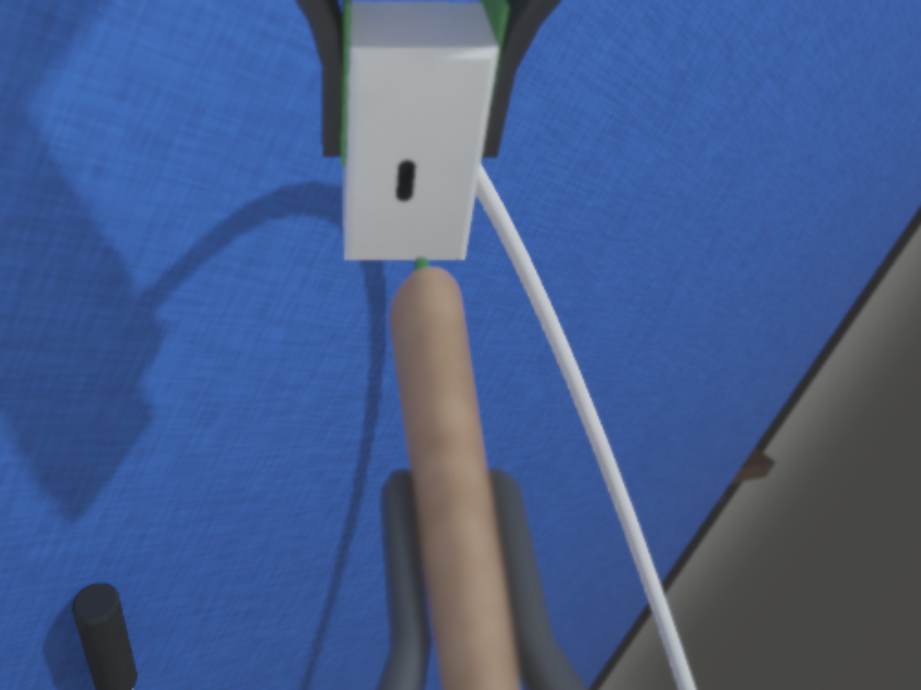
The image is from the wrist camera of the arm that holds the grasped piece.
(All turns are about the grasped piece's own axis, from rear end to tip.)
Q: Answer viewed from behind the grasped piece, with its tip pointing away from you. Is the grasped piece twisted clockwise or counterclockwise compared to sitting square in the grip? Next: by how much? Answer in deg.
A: 0°
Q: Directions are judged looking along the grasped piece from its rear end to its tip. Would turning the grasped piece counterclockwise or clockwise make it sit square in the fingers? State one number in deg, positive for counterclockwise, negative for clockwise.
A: 0
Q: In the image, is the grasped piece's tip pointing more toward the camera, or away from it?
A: Away
